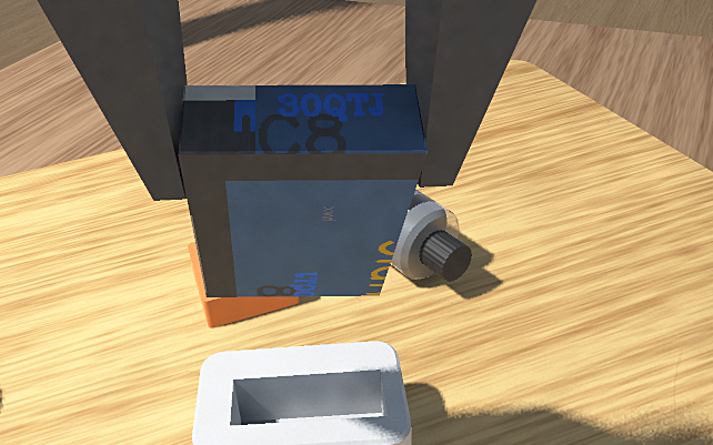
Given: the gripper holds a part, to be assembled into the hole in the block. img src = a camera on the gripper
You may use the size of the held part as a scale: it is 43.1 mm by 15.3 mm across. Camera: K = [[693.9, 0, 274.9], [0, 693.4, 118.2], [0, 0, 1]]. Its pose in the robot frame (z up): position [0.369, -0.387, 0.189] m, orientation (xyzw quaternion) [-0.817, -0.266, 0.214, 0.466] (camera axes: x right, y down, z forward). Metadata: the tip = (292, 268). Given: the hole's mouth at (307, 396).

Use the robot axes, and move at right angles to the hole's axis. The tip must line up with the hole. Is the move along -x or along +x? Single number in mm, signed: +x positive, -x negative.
0.0
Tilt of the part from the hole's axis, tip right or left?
Left
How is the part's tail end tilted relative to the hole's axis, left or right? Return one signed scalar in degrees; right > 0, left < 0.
4
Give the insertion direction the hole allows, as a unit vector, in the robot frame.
[0.00, 0.00, -1.00]
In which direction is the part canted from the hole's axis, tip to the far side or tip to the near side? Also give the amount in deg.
Far side, 26°
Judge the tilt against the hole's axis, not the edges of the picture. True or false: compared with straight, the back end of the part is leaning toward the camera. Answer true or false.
true
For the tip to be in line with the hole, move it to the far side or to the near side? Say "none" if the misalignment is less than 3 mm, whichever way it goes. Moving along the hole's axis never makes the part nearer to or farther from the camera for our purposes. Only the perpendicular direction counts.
none
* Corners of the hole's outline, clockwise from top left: (233, 379), (380, 369), (387, 415), (229, 425)
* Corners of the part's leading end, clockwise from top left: (210, 243), (372, 242), (377, 294), (208, 296)
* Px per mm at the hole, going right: 3.5
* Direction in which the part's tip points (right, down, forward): [-0.01, 0.59, 0.81]
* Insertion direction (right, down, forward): [0.10, 0.87, 0.47]
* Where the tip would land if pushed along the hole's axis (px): (307, 396)
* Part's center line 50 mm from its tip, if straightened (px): (271, 94)
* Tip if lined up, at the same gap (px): (292, 268)
